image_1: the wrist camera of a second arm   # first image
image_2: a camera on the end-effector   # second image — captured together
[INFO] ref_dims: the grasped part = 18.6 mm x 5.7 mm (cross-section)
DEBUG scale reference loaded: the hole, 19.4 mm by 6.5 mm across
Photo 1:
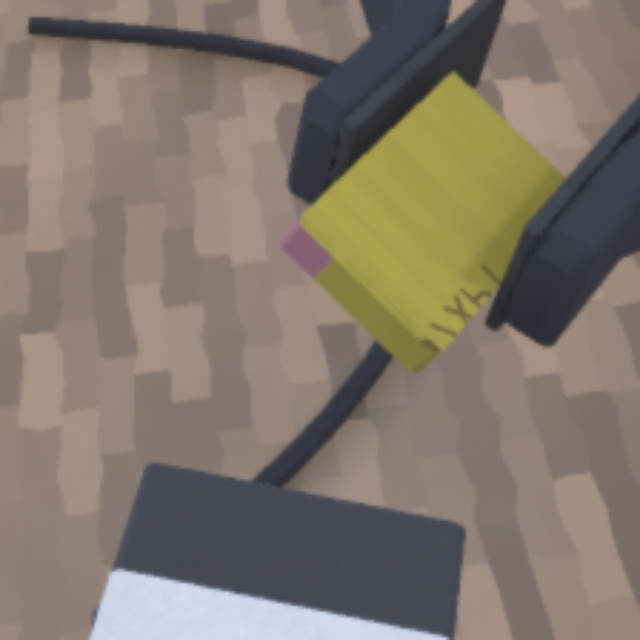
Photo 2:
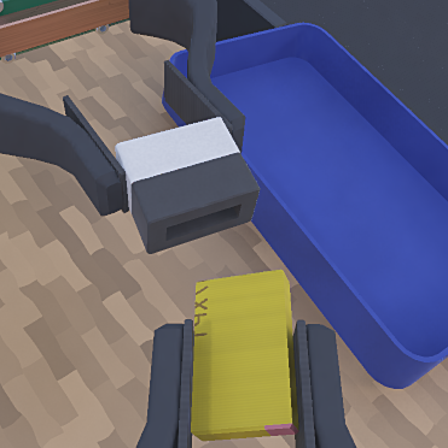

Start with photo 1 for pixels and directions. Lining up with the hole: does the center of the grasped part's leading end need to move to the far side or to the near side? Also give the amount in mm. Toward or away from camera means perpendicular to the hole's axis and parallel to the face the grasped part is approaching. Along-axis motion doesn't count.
Far side, 10.9 mm
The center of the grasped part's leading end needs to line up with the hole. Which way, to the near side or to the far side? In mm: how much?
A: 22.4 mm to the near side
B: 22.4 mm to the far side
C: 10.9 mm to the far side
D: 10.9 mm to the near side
C
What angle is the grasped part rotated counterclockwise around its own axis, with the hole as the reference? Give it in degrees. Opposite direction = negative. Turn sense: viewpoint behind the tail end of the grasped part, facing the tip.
24
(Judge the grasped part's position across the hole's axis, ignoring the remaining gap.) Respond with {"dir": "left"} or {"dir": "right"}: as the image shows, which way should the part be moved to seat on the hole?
{"dir": "left"}
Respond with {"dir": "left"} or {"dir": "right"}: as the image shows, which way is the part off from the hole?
{"dir": "right"}
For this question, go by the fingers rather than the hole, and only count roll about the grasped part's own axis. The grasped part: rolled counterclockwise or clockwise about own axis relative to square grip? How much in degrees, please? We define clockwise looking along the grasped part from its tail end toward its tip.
Counterclockwise, 18 degrees
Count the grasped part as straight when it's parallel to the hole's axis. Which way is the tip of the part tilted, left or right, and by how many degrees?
Left, 24 degrees
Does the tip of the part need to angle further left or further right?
Further right
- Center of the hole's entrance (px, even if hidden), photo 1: (297, 541)
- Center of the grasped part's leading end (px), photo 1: (355, 299)
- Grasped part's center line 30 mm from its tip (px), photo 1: (504, 143)
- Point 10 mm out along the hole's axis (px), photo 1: (314, 457)
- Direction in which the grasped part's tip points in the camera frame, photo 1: [-0.59, 0.57, -0.58]
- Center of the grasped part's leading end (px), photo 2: (242, 280)
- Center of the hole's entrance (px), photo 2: (203, 222)
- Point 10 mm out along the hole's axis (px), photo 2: (220, 257)
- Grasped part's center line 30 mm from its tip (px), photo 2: (244, 434)
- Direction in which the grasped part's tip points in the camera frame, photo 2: [0.00, -0.78, 0.62]
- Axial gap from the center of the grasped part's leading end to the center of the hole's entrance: 21.3 mm
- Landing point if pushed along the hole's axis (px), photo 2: (203, 199)
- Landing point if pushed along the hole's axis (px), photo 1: (320, 470)
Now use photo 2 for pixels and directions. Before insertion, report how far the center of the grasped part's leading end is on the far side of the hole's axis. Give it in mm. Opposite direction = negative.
-10.7
